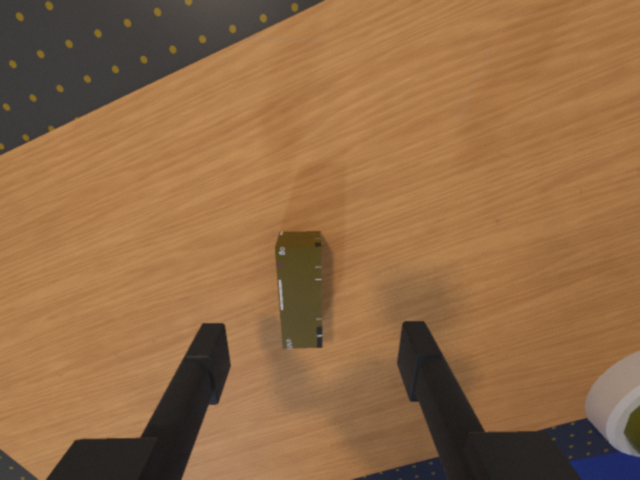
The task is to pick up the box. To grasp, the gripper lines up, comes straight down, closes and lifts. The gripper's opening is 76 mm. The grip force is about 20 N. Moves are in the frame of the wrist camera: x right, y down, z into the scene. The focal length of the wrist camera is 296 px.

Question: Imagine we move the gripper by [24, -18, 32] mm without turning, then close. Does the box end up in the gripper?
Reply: No.

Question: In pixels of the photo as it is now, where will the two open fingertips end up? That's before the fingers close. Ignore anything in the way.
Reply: [289, 291] and [426, 290]

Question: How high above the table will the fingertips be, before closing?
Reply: 11 mm
